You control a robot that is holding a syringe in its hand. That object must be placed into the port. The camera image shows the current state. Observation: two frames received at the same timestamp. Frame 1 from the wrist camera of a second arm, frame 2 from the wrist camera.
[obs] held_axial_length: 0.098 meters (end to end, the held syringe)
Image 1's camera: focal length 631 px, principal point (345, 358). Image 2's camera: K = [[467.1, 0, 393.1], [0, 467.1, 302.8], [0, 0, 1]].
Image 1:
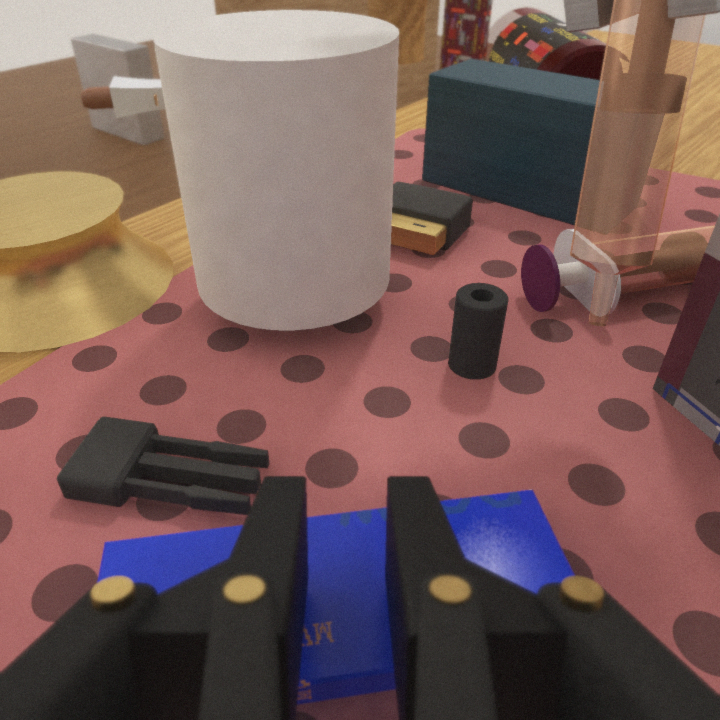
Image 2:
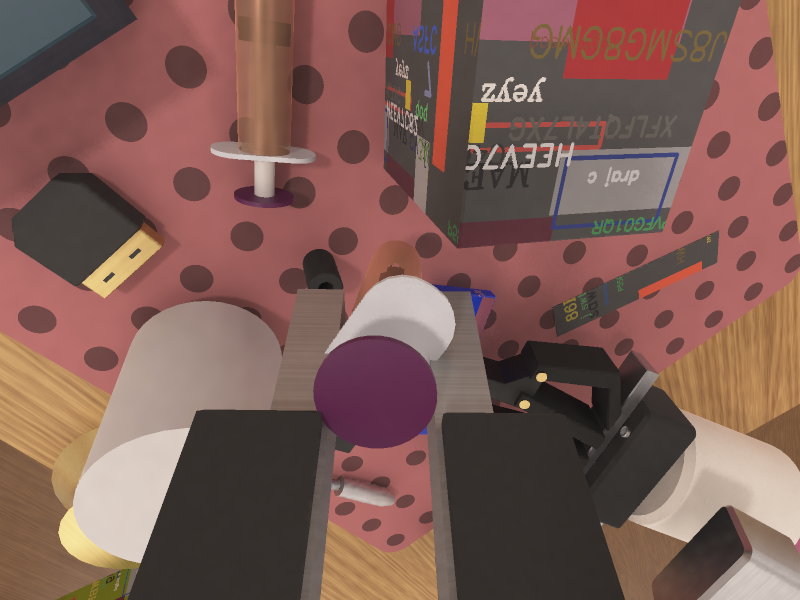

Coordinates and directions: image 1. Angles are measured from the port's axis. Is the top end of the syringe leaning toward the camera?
No
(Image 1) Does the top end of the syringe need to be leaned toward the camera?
Yes
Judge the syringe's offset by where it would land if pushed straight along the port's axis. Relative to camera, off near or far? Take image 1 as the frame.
Near
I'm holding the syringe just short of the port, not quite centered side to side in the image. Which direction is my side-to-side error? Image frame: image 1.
Rightward.
